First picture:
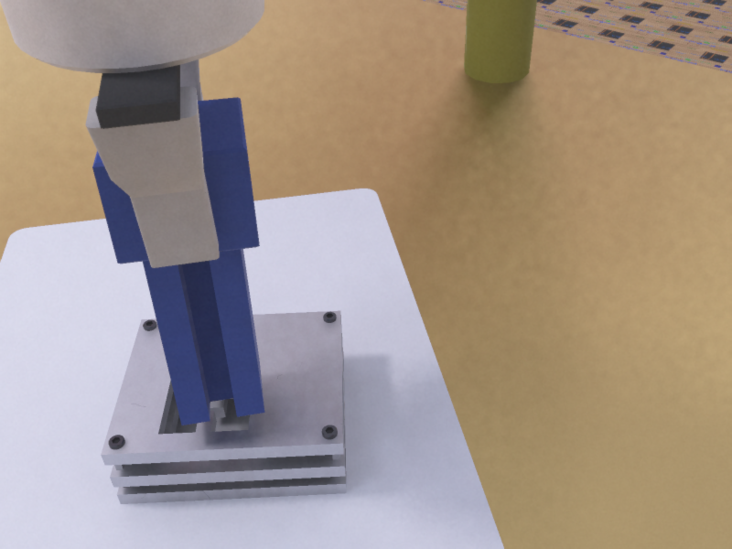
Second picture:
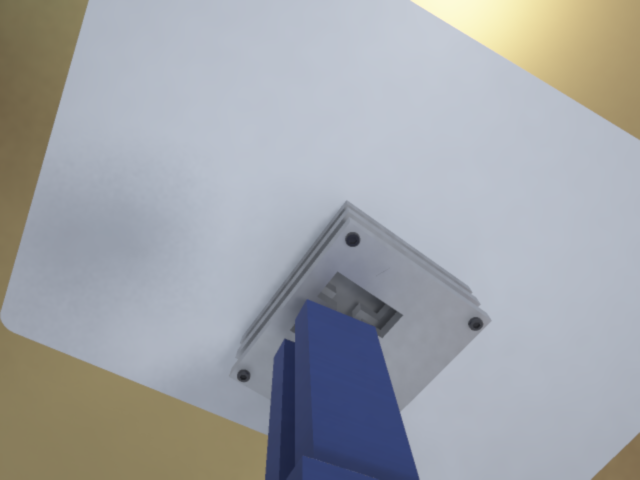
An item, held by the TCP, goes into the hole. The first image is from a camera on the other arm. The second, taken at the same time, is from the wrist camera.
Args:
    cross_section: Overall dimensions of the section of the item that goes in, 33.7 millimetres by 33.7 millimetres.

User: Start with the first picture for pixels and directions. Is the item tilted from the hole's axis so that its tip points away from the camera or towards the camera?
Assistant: Towards
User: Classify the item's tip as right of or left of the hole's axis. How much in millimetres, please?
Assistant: Right, 6 mm
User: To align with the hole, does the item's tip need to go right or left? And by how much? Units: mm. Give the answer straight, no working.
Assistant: Left, 6 mm
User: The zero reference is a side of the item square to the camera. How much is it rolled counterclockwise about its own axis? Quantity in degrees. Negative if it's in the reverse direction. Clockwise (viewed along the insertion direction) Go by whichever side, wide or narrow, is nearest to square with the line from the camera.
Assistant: -6
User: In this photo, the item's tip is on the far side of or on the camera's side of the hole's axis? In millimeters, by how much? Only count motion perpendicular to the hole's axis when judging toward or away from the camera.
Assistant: Camera's side, 9 mm
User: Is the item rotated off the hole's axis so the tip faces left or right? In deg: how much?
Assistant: Left, 1°
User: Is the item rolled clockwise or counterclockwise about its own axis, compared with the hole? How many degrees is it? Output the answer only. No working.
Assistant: Counterclockwise, 9°
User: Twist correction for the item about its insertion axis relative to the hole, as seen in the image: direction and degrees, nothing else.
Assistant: clockwise 9°
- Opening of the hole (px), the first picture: (209, 397)
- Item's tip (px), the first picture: (222, 393)
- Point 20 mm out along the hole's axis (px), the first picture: (201, 366)
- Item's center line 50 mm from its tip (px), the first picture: (205, 298)
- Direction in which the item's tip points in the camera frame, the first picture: [0.03, 0.83, 0.55]
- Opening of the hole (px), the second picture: (346, 322)
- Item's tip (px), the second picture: (323, 340)
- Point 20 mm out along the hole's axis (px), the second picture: (347, 348)
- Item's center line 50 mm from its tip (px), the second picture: (332, 430)
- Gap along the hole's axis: 10 mm
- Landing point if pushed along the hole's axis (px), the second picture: (323, 328)
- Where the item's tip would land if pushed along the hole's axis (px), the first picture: (226, 408)
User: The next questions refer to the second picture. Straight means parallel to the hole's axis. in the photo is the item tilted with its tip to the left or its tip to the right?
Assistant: left
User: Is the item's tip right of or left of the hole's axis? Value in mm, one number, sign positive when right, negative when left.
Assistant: -10
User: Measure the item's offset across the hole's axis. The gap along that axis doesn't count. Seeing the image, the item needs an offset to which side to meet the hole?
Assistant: The right
